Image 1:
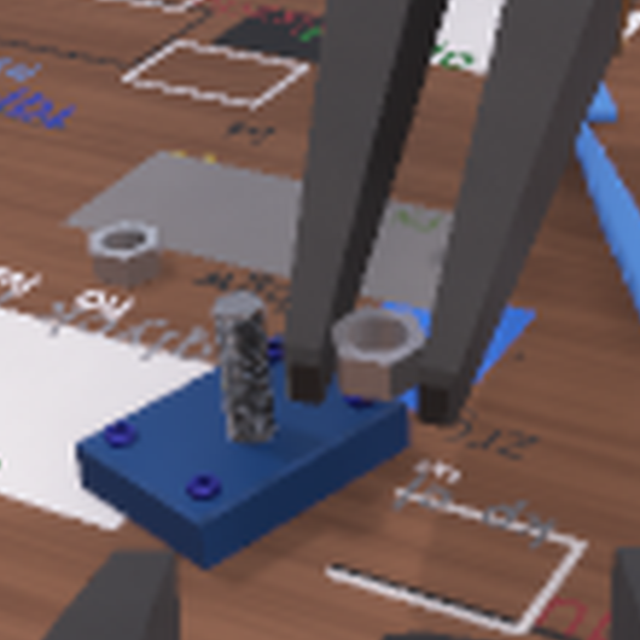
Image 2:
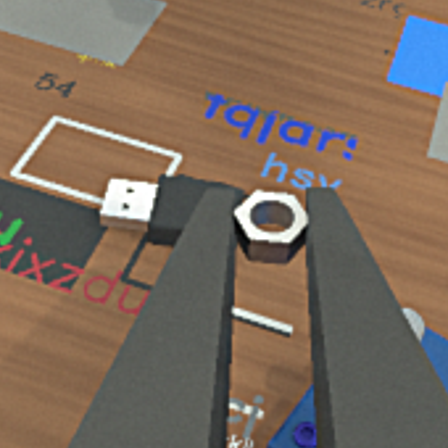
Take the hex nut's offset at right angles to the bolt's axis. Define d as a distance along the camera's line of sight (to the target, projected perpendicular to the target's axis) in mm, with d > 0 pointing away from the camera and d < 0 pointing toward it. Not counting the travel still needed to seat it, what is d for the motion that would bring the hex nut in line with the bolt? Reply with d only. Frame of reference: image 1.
23.7

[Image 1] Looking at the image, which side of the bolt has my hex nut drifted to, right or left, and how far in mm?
Right, 19.9 mm

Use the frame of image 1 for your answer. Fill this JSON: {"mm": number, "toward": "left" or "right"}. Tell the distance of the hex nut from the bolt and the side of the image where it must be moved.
{"mm": 19.9, "toward": "left"}
